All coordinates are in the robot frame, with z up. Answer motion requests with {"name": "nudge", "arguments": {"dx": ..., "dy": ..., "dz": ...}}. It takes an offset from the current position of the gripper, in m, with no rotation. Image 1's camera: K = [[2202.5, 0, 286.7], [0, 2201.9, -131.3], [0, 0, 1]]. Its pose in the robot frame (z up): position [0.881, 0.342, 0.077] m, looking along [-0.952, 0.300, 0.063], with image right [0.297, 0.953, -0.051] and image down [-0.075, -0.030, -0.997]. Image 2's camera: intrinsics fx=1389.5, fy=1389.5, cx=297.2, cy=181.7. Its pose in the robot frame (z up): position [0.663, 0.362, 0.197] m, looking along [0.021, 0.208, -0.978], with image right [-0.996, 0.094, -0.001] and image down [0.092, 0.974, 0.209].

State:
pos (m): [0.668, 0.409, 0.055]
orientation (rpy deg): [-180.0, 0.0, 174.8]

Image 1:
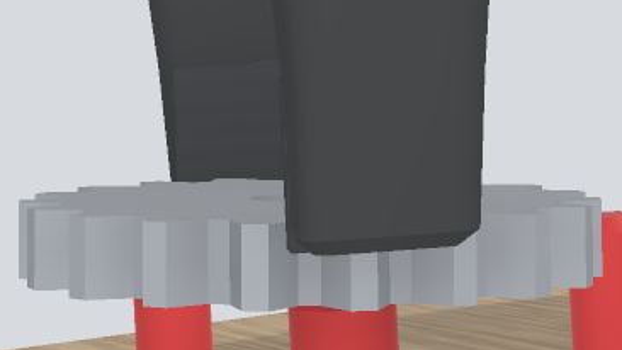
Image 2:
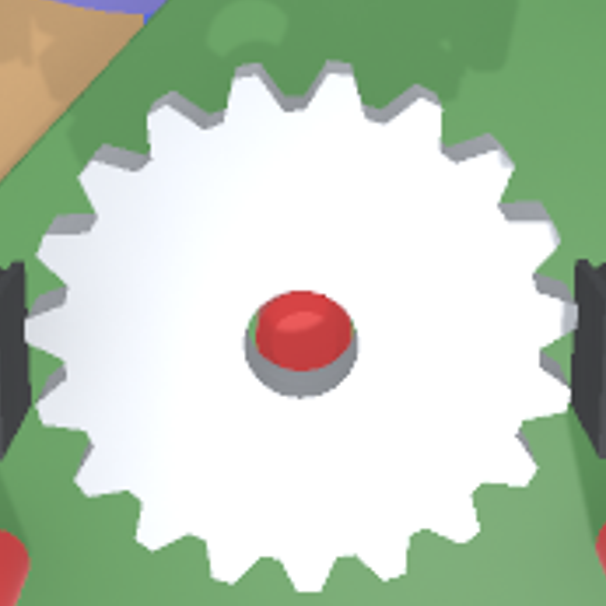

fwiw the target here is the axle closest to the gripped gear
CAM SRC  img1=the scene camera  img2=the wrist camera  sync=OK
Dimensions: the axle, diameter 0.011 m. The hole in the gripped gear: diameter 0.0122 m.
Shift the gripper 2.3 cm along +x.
{"name": "nudge", "arguments": {"dx": 0.023, "dy": 0.000, "dz": 0.000}}
